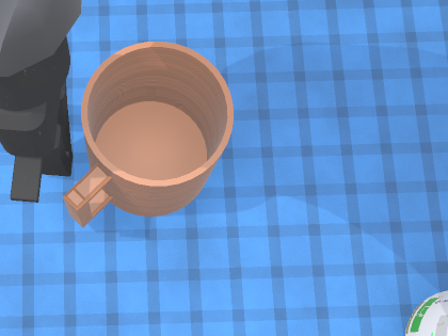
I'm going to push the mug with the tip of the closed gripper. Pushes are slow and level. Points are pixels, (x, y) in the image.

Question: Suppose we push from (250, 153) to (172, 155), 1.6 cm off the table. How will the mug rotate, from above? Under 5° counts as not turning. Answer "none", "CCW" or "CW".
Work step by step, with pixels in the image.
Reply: In the image, it goes mostly left.
The center of mass is at (146, 146). Projected to the push's height, it's at (144, 156).
The push's line passes through the center of mass.
Pushing left, through the center of mass, slides it with almost no turn.
Answer: none
